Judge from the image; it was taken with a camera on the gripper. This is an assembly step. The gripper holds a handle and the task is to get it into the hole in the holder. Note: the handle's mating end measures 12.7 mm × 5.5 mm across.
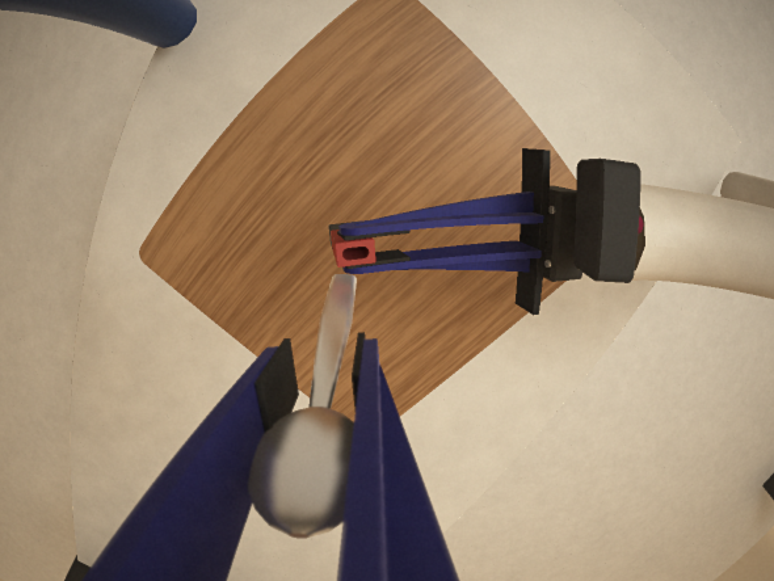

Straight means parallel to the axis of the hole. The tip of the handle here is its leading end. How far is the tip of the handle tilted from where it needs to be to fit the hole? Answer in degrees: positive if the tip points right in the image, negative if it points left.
+8°
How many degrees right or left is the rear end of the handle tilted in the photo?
8° left.
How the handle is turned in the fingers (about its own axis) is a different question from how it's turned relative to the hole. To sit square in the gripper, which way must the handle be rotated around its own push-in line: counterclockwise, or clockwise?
It must be rotated counterclockwise, by 8 degrees.
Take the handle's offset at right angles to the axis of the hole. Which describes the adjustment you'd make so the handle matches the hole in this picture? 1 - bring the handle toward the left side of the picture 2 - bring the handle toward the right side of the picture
2
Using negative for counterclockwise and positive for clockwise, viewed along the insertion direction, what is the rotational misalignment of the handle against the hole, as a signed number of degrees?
+8°
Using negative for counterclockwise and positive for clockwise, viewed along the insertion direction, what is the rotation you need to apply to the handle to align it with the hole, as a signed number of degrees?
-8°
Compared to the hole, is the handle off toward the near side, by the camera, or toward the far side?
Toward the far side, 9 mm.
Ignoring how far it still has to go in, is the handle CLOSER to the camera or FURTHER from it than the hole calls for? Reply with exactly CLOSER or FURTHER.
FURTHER
